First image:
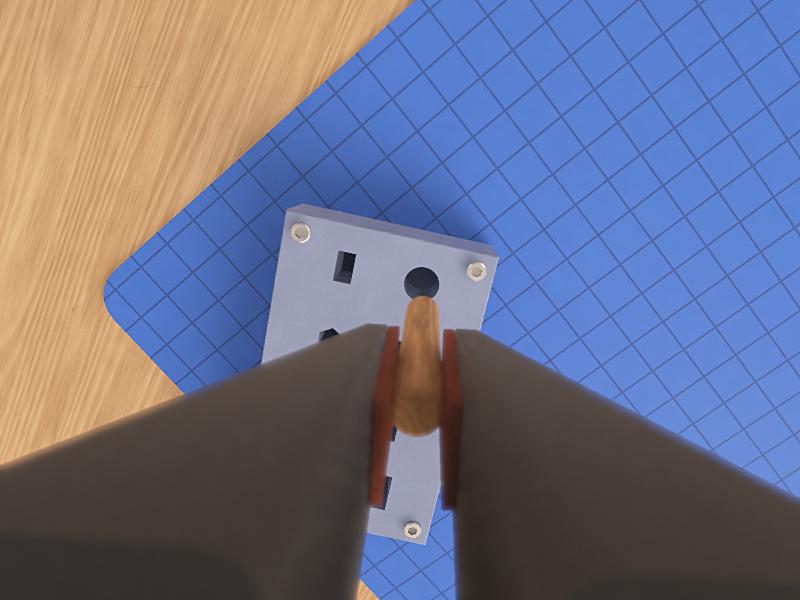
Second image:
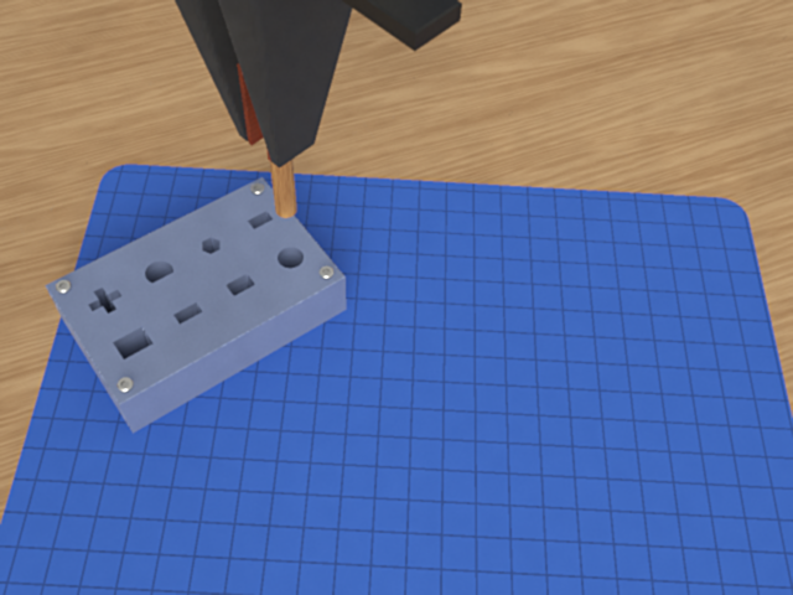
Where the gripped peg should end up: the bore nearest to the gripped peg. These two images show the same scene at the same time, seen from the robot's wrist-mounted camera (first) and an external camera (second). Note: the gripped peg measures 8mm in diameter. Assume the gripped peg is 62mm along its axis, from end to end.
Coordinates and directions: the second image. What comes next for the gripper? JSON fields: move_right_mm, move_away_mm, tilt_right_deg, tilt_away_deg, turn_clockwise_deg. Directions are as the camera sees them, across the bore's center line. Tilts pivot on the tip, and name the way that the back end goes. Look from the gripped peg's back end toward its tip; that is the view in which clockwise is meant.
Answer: {"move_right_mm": -0.2, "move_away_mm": 0.8, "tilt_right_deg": 0, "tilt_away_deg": 0, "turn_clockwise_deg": 0}
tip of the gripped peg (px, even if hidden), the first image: [422, 311]
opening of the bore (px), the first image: [421, 284]
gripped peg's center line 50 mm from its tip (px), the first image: [418, 385]
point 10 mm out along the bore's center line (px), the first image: [421, 291]
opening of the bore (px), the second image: [290, 257]
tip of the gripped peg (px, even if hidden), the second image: [286, 210]
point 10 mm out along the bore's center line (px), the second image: [289, 242]
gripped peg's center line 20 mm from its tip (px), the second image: [282, 175]
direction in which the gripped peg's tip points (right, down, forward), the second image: [-0.04, 0.55, 0.83]
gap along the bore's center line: 30.8 mm
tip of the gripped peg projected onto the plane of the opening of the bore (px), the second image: [291, 259]
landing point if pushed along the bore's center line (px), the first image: [423, 285]
